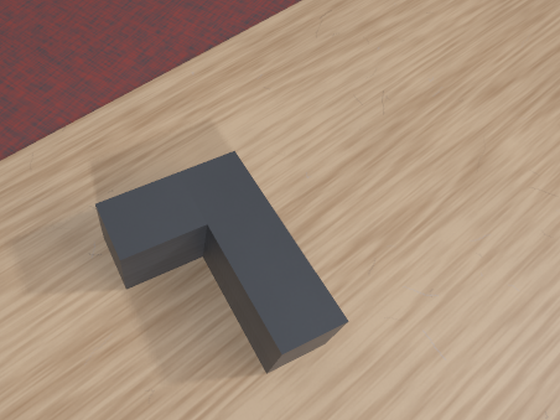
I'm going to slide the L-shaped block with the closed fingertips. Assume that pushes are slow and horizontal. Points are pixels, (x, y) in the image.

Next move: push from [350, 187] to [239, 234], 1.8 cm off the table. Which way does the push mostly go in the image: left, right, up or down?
left

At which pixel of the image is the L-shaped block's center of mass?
[218, 248]

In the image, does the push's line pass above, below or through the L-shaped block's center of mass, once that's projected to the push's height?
Through it

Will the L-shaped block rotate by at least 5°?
No.
